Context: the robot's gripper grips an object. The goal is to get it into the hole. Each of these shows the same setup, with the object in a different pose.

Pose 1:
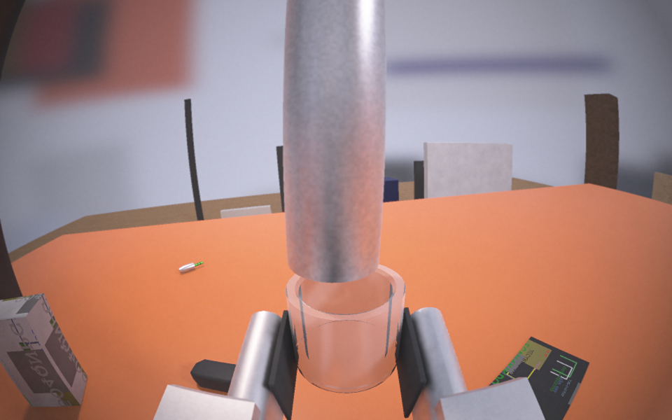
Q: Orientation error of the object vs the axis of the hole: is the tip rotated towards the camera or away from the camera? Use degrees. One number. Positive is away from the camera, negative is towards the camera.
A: 1
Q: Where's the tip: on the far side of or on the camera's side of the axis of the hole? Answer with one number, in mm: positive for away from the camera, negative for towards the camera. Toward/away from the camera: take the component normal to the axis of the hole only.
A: 2
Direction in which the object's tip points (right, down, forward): [-0.01, 0.96, 0.26]
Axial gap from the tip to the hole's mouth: 6 mm

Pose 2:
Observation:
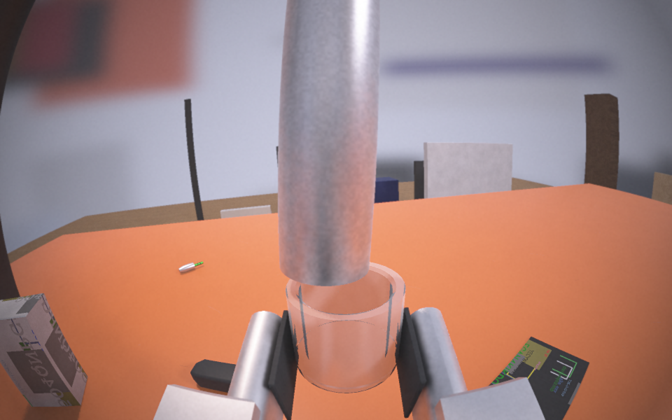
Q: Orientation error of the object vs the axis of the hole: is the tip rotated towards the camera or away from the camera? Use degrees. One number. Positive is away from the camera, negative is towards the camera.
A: -1
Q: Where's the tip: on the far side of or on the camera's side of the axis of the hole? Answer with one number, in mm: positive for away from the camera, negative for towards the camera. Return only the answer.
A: 3
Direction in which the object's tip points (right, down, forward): [-0.03, 0.97, 0.22]
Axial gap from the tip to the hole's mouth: 5 mm

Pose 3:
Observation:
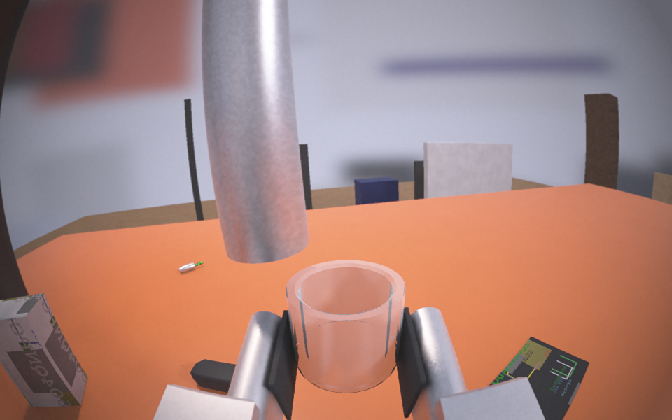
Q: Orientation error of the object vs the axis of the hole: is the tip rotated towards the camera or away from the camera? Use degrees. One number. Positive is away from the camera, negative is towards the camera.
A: 0
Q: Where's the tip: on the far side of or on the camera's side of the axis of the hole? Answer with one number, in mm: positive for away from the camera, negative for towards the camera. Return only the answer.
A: 9
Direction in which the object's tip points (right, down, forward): [0.08, 0.96, 0.25]
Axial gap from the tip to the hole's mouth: 9 mm

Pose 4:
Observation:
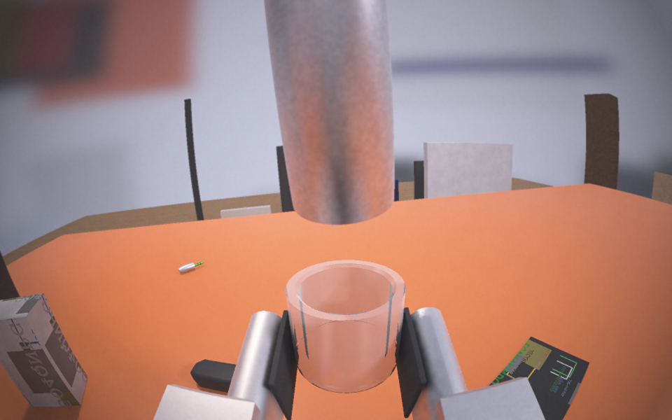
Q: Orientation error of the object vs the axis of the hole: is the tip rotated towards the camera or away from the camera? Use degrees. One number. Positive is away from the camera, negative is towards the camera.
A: 15
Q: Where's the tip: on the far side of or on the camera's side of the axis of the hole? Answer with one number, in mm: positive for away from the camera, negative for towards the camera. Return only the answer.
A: 0
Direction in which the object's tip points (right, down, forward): [0.09, 0.87, 0.49]
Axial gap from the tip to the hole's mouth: 22 mm

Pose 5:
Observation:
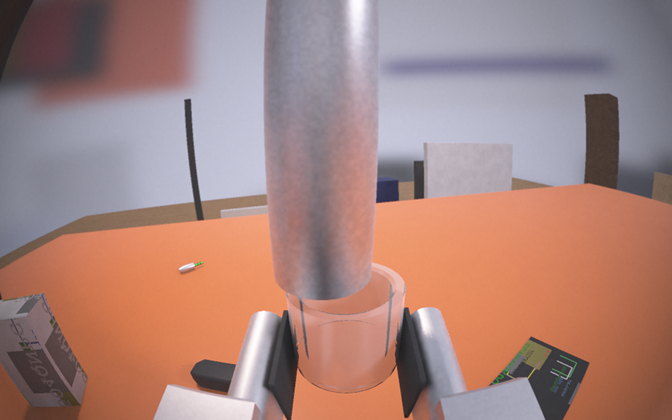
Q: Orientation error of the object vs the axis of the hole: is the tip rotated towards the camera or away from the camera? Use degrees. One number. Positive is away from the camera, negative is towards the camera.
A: 4
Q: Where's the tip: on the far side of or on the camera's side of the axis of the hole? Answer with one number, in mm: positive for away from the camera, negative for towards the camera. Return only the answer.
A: -3
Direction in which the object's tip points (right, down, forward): [-0.01, 0.95, 0.31]
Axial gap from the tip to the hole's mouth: 6 mm

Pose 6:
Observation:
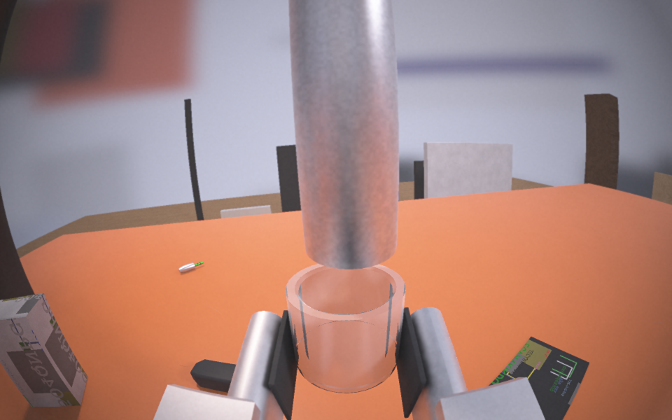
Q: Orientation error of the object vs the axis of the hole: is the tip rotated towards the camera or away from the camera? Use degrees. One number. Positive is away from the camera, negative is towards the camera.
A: 6
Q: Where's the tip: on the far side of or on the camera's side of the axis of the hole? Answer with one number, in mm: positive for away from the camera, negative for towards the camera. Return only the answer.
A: 3
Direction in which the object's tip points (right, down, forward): [0.05, 0.94, 0.34]
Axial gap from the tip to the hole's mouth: 9 mm
